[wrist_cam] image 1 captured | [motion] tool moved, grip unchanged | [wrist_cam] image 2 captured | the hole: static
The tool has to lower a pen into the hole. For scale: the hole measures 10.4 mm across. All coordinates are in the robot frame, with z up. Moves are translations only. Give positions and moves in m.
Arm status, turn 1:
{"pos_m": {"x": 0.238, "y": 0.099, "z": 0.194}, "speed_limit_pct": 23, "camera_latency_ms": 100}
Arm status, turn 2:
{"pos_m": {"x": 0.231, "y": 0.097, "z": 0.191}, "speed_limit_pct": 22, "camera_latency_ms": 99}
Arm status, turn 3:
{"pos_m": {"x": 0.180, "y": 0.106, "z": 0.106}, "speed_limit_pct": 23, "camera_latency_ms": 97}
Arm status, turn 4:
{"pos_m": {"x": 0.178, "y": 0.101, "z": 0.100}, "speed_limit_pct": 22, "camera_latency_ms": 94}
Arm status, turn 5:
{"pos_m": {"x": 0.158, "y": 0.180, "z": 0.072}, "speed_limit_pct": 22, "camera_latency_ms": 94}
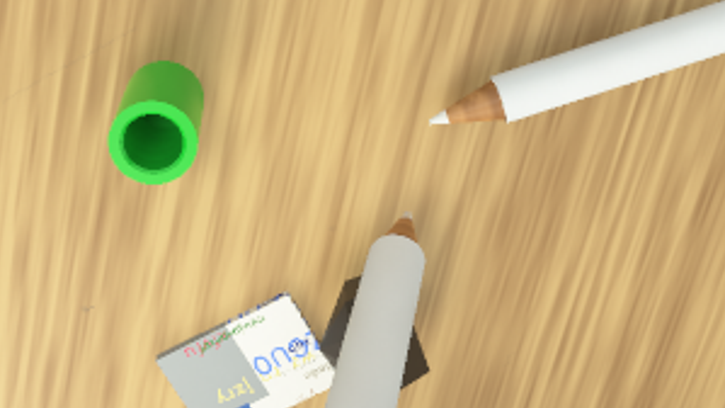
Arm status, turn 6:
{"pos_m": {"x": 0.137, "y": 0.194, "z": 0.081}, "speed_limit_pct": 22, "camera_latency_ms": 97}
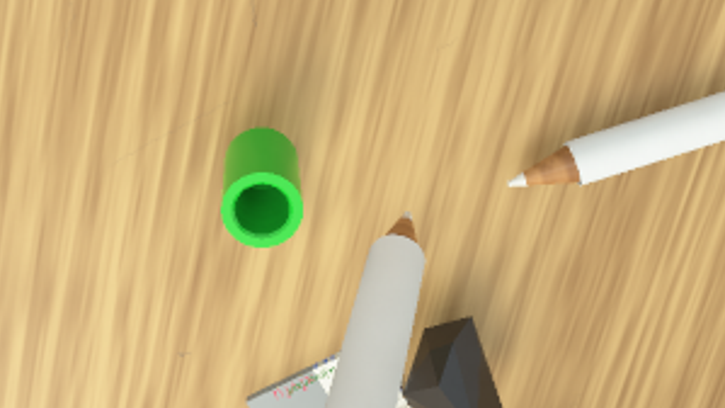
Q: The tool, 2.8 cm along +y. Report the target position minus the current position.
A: {"x": 0.000, "y": 0.028, "z": 0.000}
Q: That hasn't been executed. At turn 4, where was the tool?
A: {"x": 0.178, "y": 0.101, "z": 0.100}
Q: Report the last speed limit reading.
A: 22%
